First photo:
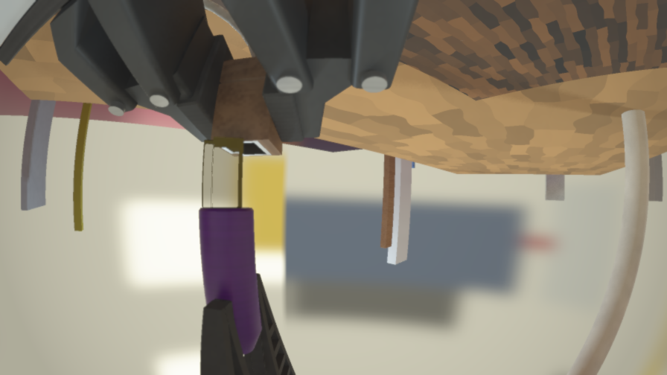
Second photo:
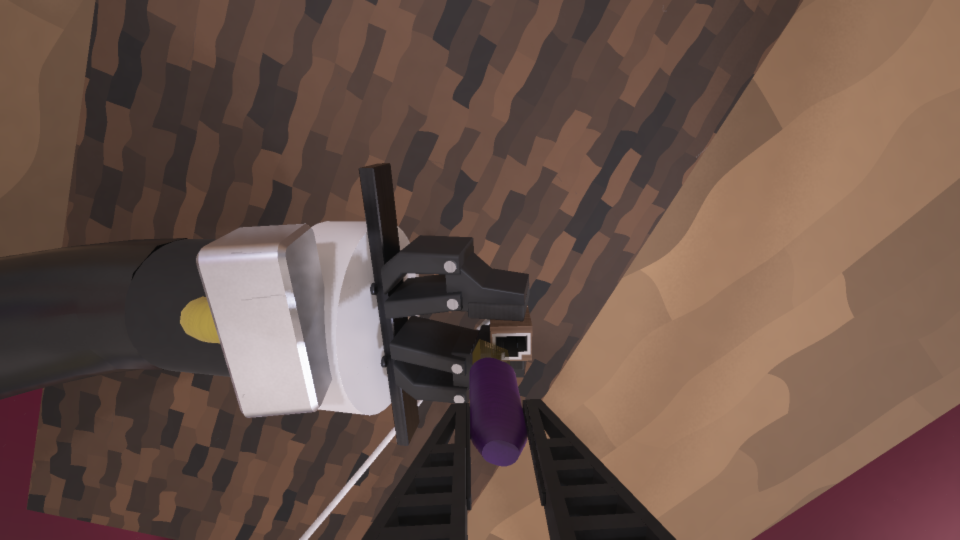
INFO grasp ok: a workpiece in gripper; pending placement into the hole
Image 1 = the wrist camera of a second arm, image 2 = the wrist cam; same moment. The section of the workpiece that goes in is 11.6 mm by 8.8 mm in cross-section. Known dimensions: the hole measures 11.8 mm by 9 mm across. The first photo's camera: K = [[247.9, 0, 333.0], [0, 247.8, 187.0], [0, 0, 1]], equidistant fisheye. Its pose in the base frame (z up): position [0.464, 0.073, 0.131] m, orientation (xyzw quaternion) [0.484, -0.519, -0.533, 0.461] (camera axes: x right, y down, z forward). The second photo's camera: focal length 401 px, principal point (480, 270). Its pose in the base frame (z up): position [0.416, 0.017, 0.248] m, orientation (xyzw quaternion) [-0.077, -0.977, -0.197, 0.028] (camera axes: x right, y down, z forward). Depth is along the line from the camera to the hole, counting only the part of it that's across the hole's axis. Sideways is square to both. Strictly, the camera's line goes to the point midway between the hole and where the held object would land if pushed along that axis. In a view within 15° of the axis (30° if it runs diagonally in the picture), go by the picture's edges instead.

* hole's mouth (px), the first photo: (248, 149)
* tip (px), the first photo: (227, 142)
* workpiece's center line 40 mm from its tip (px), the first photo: (233, 310)
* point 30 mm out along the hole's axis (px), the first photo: (246, 265)
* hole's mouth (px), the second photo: (511, 344)
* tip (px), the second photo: (489, 351)
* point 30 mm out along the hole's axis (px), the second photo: (517, 395)
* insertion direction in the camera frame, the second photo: [0.01, -0.35, 0.94]
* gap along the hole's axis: 0.5 mm
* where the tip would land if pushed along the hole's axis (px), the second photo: (489, 350)
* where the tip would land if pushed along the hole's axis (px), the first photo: (227, 140)
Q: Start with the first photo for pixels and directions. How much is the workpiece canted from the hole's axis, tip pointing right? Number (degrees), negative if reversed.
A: -2
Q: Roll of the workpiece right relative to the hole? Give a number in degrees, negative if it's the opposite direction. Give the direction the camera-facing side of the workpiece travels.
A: +27
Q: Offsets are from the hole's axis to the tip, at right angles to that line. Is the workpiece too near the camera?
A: Yes
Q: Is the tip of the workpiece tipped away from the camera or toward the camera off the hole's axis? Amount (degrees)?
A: toward, 2°
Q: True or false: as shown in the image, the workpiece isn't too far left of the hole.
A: False
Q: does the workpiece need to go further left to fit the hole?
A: no
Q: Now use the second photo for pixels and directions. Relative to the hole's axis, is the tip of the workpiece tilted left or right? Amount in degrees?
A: left, 3°
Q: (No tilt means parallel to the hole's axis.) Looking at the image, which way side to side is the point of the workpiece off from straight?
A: Left
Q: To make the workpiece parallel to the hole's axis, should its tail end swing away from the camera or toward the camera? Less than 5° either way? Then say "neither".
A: neither
